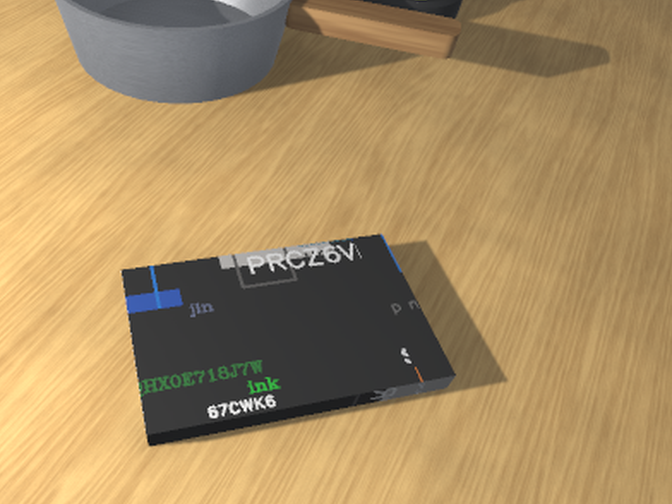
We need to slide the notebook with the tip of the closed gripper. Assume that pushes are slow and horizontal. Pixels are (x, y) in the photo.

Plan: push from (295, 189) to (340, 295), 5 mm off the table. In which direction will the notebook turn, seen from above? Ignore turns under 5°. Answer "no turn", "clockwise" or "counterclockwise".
clockwise

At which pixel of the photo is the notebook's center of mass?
(279, 327)

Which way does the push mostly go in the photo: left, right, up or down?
down
